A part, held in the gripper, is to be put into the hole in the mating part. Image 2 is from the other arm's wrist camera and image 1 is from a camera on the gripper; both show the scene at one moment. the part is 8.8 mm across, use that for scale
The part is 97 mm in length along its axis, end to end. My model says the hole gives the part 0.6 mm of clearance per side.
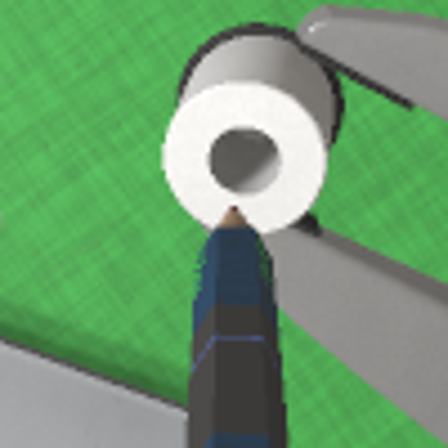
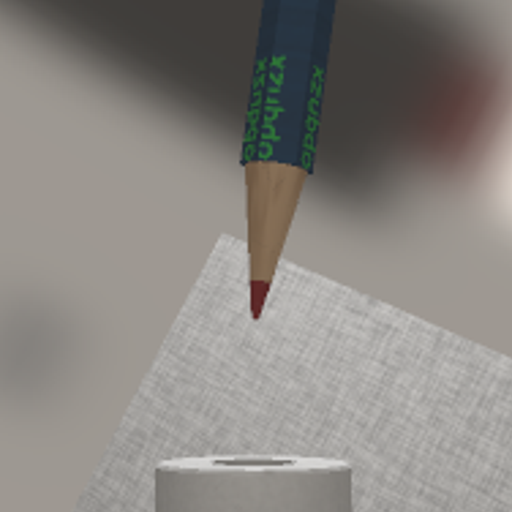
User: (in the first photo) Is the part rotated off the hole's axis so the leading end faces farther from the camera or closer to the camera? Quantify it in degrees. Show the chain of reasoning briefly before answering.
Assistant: Leading end at x=233, y=208
50 mm back along its center line: x=236, y=373
If it were straight, that would be at x=177, y=417
The difference has a component of 55.0 px closer to the camera
At about 9.35 px/mm, that's 55.0 / 9.35 = 5.9 mm
Its back end leans asin(5.9 / 50) = 7° that way, so its leading end points farther from the camera
=> 7 degrees farther
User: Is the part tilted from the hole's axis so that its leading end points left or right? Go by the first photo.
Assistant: Left
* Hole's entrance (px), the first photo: x=244, y=161
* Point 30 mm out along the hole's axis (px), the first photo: x=219, y=253
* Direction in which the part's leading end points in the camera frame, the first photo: [-0.03, -0.17, 0.98]
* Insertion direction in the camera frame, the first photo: [0.08, -0.26, 0.96]
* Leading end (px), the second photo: x=255, y=319
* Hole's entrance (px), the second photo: x=253, y=462
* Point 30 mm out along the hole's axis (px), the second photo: x=253, y=210
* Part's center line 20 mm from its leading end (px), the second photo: x=278, y=155
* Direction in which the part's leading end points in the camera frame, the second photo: [-0.14, 0.99, -0.07]
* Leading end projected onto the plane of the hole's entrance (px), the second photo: x=255, y=462
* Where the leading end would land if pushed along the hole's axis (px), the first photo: x=246, y=160
